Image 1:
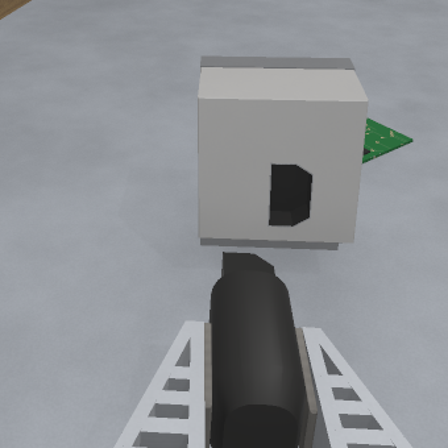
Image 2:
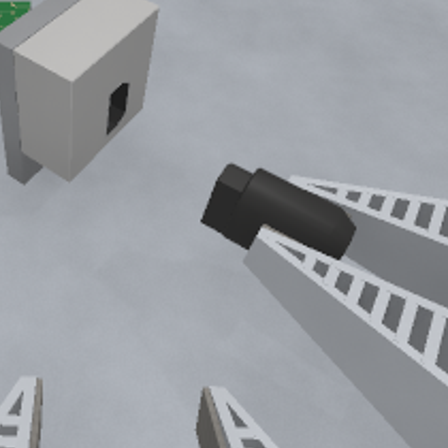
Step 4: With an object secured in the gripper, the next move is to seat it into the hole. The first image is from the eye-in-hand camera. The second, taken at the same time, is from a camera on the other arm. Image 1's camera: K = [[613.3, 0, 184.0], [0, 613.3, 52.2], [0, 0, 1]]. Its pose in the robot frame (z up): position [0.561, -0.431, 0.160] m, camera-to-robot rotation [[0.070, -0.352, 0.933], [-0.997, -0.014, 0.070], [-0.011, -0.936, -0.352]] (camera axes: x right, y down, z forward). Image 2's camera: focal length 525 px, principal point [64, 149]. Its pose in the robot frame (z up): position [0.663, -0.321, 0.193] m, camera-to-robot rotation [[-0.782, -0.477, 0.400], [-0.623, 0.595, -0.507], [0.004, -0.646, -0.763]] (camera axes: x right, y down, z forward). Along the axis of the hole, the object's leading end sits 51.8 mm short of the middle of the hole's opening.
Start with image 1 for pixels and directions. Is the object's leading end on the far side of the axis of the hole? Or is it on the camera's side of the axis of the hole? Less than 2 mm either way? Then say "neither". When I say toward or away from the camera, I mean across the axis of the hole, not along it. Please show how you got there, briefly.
Image 1: tip at [245, 290], hole at [290, 196]
Image 2: tip at [216, 189], hole at [117, 107]
Let g be the gap along the axis, d the offset away from image 1's camera, and s the offset to the right in image 1
s ≈ -15.6 mm
In image 1 it looks 22.0 mm out along the axis: 0.56 g + 0.83 d + 0.05 s = 22.0
In image 2 it looks 43.1 mm out along the axis: 0.93 g + 0.29 d + 0.2 s = 43.1
Solving: g = 52.1 mm, d = -7.7 mm
Answer: camera's side

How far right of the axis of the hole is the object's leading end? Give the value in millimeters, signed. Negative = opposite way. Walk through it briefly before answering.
Tip at [245, 290], hole at [290, 196]
Gap along the axis ≈ 51.8 mm
Pushed straight in, it lands at [242, 180]
Its miss has a component of 46.8 px left
Scale that way ≈ 2.99 px/mm
Offset = 46.8 / 2.99 = 15.7 mm
Answer: -15.7

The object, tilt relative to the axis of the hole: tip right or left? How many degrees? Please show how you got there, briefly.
Tip at [245, 290]
30 mm back along its center line: [254, 391]
If it were straight, that would be at [248, 391]
The difference has a component of 5.5 px right
At about 4.74 px/mm, that's 5.5 / 4.74 = 1.2 mm
Its back end leans asin(1.2 / 30) = 2° that way, so its tip points left
Answer: left, 2°

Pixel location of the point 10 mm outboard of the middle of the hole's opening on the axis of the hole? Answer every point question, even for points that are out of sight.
[293, 213]

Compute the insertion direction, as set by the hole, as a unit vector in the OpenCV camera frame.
[0.07, -0.35, 0.93]

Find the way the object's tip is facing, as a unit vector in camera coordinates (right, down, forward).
[0.03, -0.35, 0.94]

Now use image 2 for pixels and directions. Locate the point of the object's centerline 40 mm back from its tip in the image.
[333, 251]

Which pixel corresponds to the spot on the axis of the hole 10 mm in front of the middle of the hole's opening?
[138, 118]

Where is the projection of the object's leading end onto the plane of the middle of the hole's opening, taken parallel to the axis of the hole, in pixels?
[94, 120]
